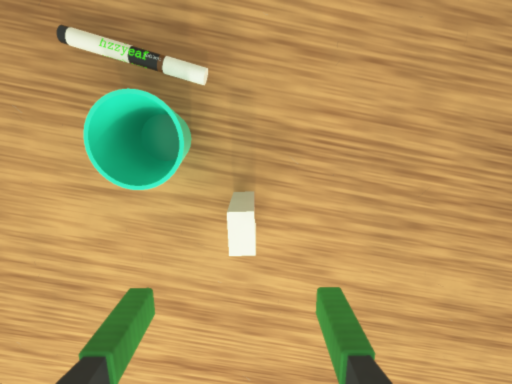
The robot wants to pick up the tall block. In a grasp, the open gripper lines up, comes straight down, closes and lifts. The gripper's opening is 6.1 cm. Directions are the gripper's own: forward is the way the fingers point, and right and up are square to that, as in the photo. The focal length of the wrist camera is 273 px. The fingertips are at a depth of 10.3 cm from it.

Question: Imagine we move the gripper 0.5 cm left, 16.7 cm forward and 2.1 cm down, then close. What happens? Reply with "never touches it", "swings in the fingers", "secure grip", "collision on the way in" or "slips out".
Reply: secure grip
